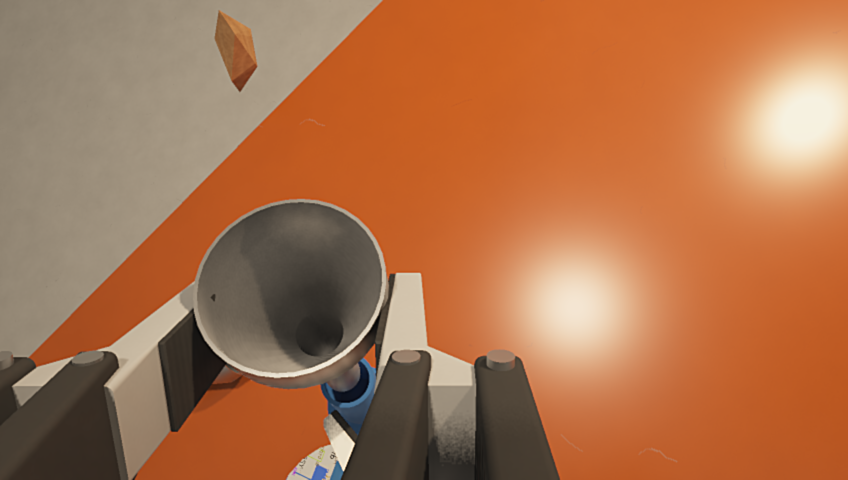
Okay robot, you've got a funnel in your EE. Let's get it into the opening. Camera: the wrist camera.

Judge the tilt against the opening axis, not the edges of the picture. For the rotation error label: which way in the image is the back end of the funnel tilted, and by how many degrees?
Right, 2°
